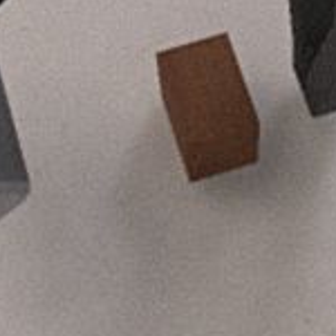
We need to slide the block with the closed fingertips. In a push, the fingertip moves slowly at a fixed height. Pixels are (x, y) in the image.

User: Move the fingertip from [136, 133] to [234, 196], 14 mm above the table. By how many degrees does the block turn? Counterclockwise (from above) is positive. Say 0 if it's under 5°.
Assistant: 31
